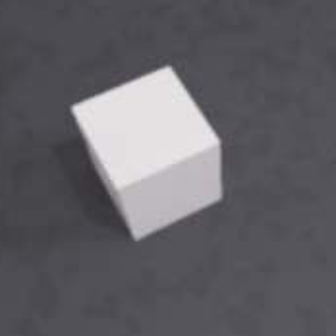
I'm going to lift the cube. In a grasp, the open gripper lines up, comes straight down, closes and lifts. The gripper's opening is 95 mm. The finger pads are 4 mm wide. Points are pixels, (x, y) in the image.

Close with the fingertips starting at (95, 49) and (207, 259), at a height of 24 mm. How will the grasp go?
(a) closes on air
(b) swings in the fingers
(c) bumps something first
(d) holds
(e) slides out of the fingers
d
